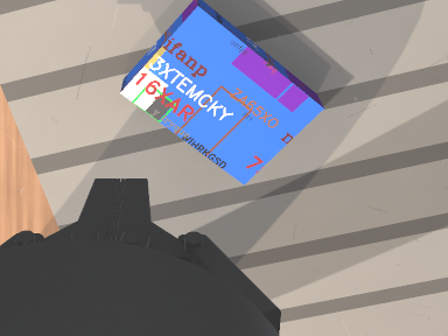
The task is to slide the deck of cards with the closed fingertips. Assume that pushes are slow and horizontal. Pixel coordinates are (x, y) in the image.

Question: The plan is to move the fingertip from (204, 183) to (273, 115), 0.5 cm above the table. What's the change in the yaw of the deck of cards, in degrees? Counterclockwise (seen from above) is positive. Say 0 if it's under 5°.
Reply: 45
